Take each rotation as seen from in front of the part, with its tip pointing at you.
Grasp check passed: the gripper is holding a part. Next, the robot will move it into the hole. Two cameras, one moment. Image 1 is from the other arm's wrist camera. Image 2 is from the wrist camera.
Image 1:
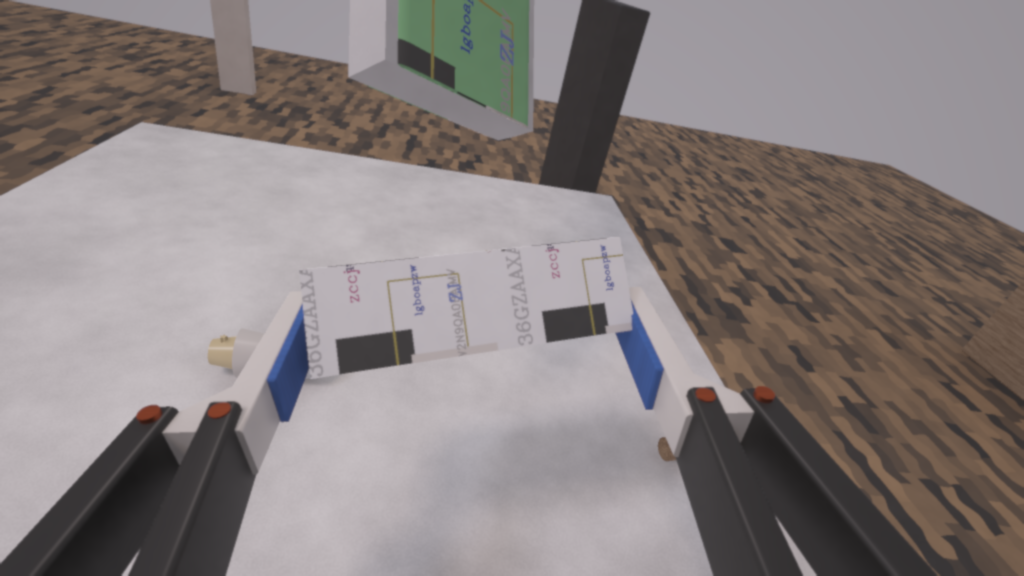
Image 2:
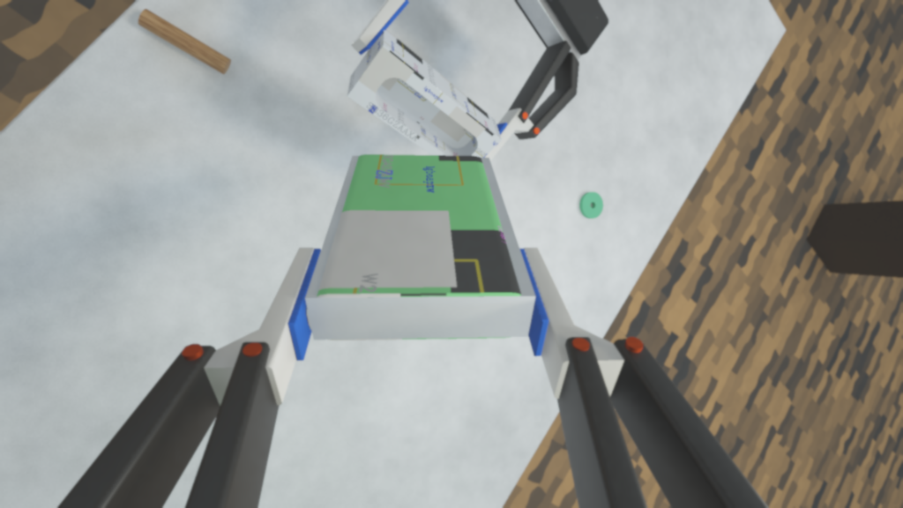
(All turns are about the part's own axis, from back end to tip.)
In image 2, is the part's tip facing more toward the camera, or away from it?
away
